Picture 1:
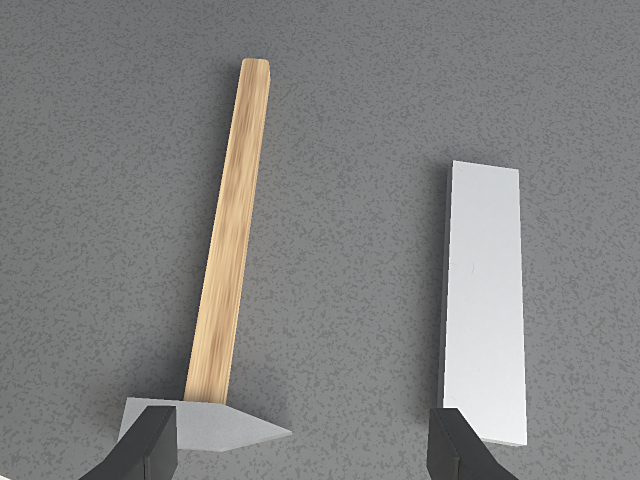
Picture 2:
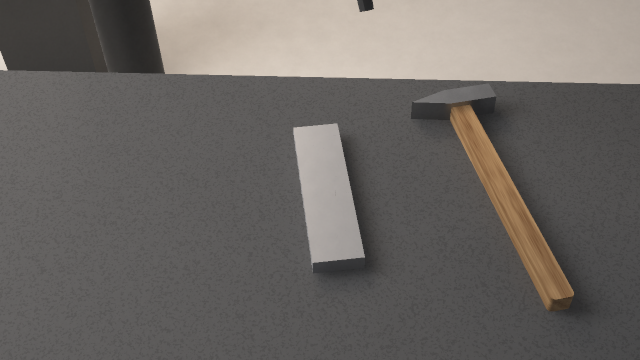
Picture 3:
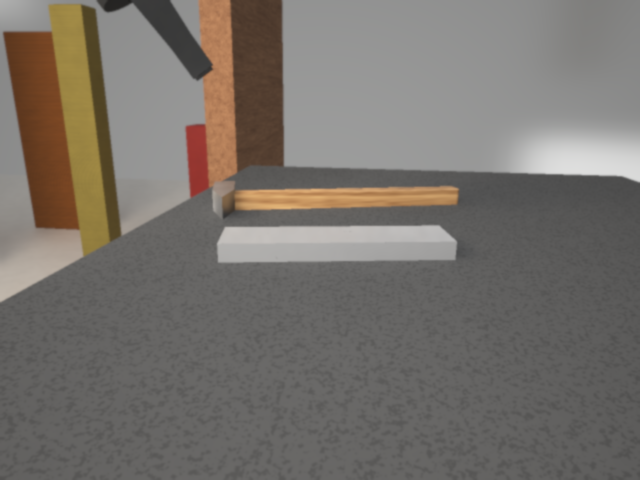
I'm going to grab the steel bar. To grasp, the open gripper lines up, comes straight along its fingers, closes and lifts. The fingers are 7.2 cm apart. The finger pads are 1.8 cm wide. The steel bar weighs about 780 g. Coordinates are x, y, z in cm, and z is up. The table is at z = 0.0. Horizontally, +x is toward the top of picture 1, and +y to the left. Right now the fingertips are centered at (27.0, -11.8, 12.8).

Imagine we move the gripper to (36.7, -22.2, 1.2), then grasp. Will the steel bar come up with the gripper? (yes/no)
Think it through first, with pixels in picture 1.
Open fingertips: (420, 274) and (540, 276)
Their height above the table: 1.2 cm
Way in: clear.
The fingers overlap it by 0.8 cm from their tips.
Width at the pads: 4.5 cm
Once gripped, the pads press on it about 10° from head-on.
Weight: about 780 g
Center of mass: (481, 288)
The pads can hold that.
Answer: yes

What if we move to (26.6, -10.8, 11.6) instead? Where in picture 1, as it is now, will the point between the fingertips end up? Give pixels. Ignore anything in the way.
(269, 454)

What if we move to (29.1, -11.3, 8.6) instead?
(289, 385)

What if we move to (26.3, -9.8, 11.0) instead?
(236, 465)

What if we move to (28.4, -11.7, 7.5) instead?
(299, 406)
